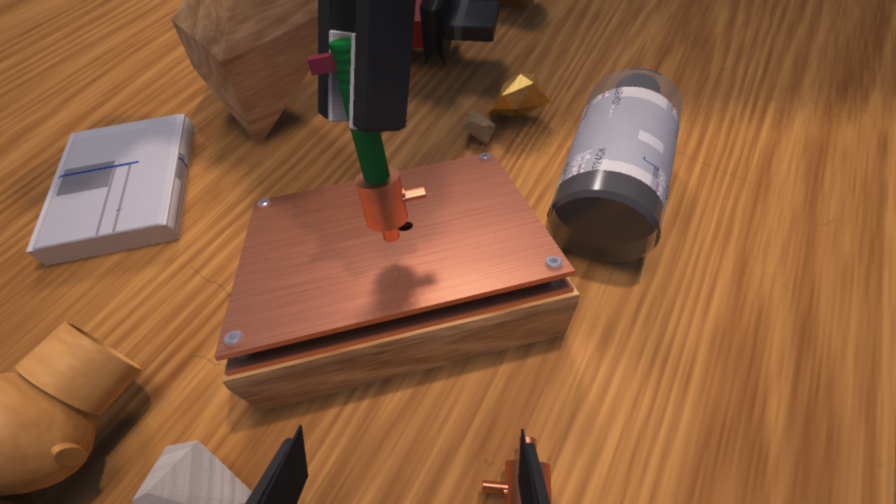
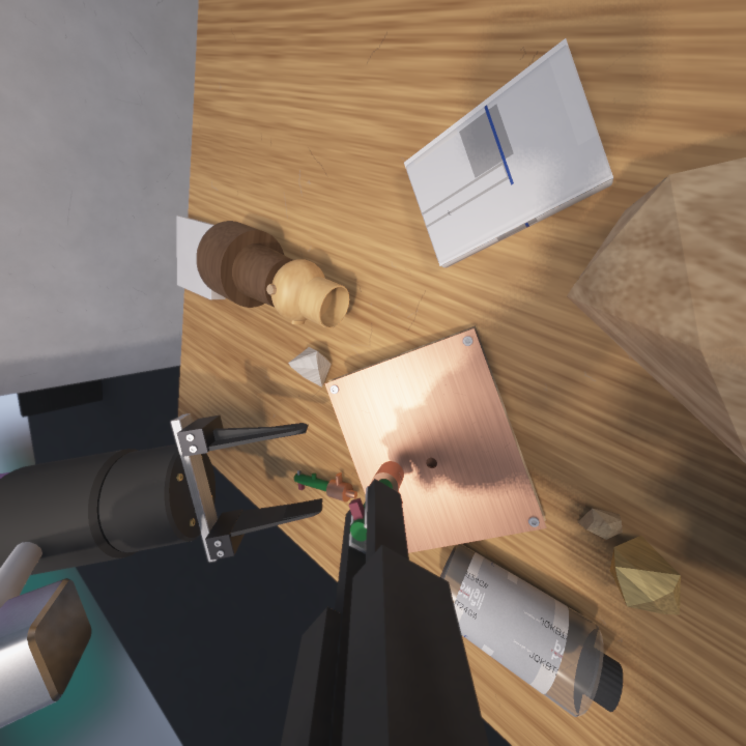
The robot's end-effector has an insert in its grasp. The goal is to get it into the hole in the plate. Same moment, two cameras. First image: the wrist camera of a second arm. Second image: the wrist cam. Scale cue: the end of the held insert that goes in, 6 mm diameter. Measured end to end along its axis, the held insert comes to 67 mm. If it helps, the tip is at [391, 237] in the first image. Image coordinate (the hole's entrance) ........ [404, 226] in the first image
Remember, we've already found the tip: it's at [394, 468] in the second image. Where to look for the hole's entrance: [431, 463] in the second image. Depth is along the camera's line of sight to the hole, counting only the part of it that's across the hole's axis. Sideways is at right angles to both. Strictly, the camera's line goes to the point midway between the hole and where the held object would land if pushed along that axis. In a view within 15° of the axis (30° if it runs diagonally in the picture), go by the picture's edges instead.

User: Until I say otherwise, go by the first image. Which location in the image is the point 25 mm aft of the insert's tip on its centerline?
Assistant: [377, 177]
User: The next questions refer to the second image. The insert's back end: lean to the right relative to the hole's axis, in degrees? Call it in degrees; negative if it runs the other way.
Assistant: 0
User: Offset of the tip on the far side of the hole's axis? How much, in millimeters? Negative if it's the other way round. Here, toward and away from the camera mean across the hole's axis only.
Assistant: 9.0
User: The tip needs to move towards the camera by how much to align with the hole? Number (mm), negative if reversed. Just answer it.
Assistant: 9.0
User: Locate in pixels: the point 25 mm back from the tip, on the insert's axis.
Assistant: [384, 486]
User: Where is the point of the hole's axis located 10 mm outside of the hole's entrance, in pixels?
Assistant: [429, 469]
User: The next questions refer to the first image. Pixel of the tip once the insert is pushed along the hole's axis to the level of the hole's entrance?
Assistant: [396, 258]
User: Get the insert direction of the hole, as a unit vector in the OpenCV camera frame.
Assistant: [0.12, 0.78, 0.62]
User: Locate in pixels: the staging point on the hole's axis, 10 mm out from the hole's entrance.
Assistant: [400, 206]
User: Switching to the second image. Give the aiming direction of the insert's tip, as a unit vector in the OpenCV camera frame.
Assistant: [0.27, -0.10, 0.96]
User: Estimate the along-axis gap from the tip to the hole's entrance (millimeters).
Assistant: 10.1 mm
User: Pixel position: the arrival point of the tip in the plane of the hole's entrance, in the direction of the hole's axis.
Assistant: [397, 462]
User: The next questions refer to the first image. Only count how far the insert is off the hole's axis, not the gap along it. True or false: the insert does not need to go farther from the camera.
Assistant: False
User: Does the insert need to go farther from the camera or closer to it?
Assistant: Farther from the camera, by 20.5 mm.
